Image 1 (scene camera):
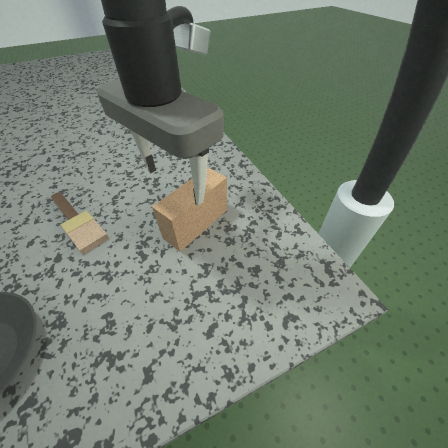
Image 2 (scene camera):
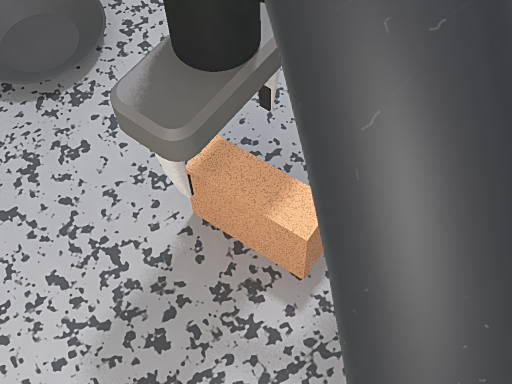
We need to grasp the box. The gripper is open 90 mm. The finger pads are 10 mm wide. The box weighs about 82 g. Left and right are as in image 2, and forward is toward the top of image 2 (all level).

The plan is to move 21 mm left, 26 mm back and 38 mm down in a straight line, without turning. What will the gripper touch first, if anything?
The box
